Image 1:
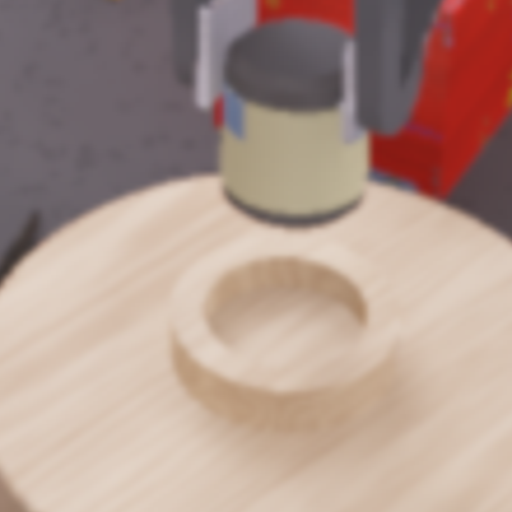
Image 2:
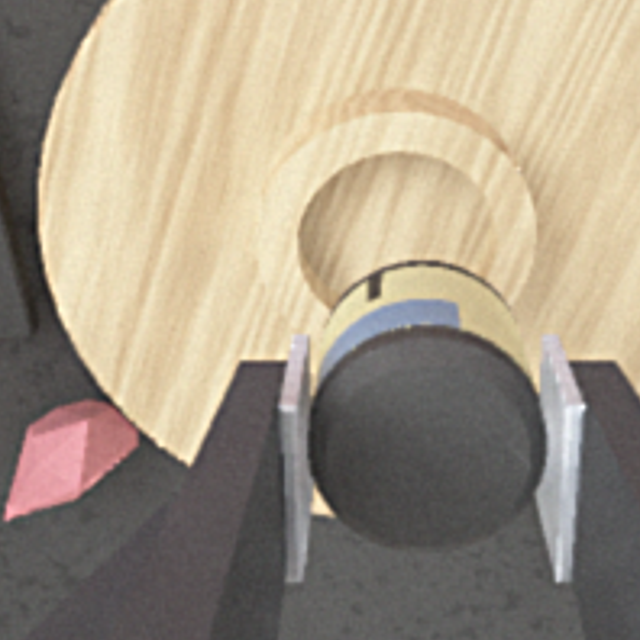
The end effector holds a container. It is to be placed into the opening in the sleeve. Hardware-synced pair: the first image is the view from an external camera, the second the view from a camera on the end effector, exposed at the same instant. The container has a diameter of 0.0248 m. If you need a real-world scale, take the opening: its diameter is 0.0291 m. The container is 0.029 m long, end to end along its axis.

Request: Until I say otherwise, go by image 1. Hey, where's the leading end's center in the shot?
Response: x=292, y=199

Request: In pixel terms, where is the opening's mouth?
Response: x=285, y=310

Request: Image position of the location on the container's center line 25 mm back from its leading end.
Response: x=297, y=71

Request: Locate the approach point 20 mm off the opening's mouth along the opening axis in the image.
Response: x=289, y=225

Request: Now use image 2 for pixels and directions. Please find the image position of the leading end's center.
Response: x=420, y=349

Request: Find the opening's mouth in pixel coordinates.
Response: x=397, y=245

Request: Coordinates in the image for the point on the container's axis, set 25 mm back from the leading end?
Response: x=426, y=438

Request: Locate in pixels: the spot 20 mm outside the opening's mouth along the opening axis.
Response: x=409, y=314

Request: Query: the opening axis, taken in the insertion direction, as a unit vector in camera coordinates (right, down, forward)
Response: [-0.07, -0.50, 0.86]

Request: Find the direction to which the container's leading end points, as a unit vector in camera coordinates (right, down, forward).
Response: [0.00, -0.35, 0.94]

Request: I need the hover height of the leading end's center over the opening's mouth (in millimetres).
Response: 27.0 mm

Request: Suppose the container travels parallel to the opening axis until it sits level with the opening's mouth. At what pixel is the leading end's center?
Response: x=403, y=251

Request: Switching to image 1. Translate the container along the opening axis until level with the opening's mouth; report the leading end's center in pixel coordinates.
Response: x=287, y=315

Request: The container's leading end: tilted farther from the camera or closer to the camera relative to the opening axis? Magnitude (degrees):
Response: Closer, 11 degrees

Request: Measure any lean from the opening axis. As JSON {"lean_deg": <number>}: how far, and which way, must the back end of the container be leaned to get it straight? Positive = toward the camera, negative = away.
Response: {"lean_deg": 11}

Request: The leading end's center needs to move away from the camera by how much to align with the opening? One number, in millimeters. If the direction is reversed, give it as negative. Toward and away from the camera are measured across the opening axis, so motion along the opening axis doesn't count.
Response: 1.3
